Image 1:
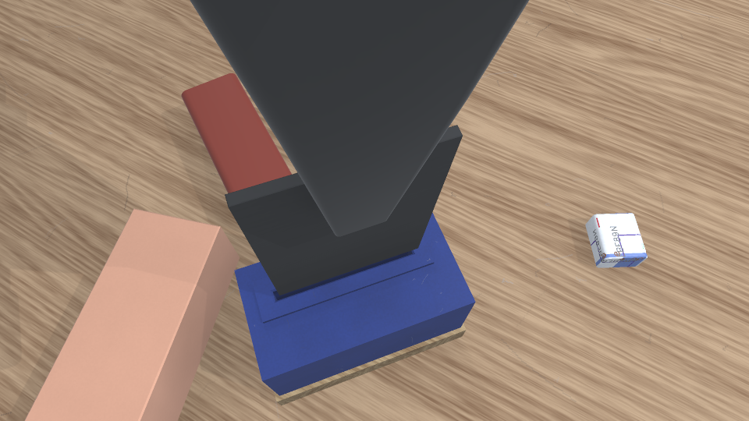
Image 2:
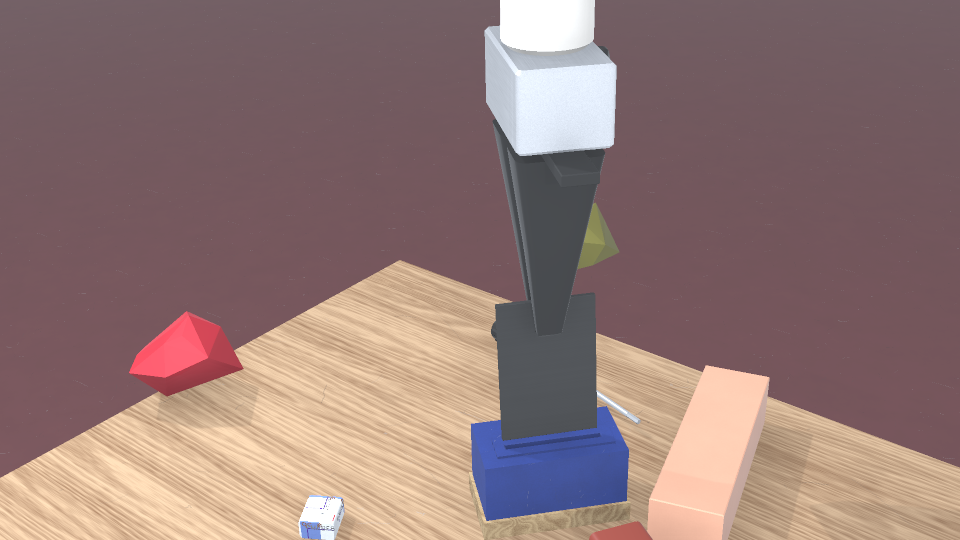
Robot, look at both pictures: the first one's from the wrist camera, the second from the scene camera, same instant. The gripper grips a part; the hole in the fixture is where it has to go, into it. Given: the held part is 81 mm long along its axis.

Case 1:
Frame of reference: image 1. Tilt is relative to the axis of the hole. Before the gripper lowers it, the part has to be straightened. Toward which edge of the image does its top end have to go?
Left

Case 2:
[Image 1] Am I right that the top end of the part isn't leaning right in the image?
No

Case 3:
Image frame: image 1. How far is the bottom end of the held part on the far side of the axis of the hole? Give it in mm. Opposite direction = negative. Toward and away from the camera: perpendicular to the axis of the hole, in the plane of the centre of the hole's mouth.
-0.5

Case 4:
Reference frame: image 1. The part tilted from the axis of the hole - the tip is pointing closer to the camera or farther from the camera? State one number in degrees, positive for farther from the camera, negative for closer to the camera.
6

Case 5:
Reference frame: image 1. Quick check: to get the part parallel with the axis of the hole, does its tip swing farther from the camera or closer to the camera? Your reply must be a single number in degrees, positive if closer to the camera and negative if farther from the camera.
6
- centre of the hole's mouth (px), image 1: (344,271)
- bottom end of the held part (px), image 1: (349,267)
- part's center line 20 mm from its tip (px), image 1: (349,250)
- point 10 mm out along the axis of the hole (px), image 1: (342,261)
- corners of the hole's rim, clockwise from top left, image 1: (272,291), (409,244), (412,253), (275,300)
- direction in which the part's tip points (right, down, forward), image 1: [-0.04, 0.39, 0.92]
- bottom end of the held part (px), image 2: (549,433)
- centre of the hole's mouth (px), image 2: (553,440)
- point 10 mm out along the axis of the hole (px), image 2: (553,425)
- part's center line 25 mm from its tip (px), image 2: (548,393)
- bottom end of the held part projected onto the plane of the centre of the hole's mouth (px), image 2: (549,439)
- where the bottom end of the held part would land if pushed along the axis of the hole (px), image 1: (349,272)

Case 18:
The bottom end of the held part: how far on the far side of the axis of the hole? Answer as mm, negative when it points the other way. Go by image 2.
0.4
